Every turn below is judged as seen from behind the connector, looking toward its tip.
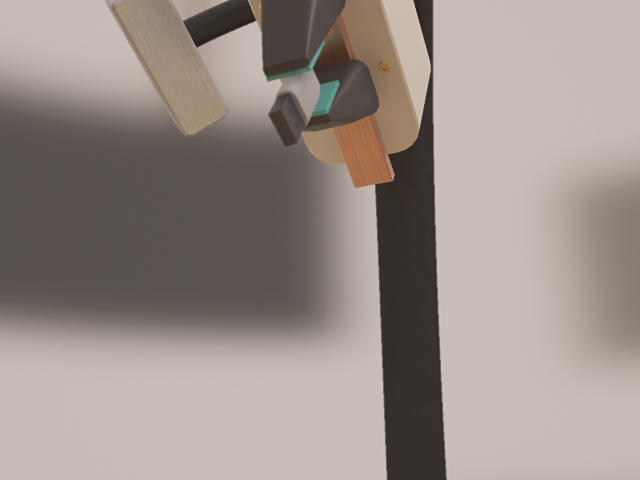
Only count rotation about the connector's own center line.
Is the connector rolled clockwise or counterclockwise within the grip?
clockwise
